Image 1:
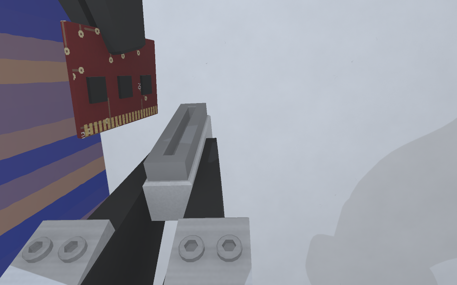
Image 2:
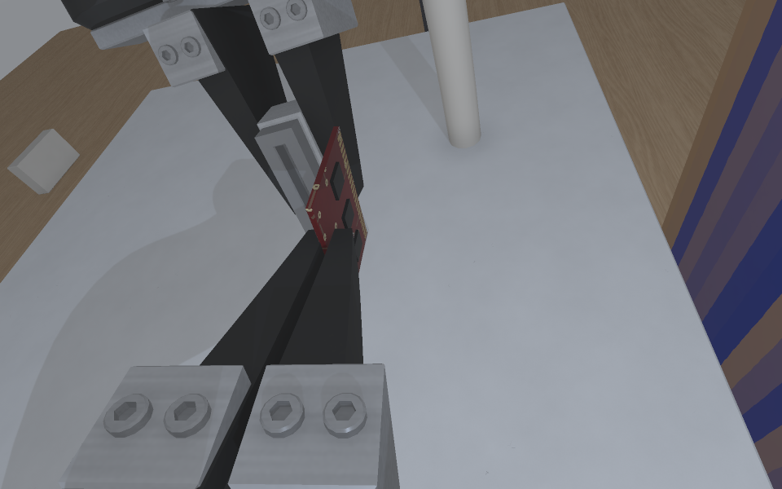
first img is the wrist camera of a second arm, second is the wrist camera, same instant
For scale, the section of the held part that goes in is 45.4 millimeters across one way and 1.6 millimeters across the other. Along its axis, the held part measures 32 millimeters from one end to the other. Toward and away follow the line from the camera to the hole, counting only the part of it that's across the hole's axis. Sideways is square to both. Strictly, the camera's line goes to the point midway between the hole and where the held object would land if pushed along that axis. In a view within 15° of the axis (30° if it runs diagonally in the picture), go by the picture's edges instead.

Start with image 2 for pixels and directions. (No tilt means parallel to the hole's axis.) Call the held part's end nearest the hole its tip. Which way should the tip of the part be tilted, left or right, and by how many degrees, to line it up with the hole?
Right, 3 degrees
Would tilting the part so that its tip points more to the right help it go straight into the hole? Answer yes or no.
yes
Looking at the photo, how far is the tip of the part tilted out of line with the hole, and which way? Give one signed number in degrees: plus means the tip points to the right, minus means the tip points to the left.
-3°
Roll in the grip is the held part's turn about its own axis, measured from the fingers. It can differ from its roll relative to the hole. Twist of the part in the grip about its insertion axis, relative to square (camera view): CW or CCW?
CCW
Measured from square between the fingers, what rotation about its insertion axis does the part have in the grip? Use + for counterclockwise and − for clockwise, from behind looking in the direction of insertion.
3°
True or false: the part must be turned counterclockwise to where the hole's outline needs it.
True
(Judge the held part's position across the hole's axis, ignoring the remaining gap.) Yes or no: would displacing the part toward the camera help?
No
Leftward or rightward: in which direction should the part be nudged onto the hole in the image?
Leftward
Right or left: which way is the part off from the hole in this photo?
It's off to the right.
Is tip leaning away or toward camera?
toward
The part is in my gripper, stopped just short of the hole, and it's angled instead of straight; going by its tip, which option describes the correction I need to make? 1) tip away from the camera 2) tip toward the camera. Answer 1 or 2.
1
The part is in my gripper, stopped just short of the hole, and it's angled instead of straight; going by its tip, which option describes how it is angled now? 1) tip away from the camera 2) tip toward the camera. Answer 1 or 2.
2
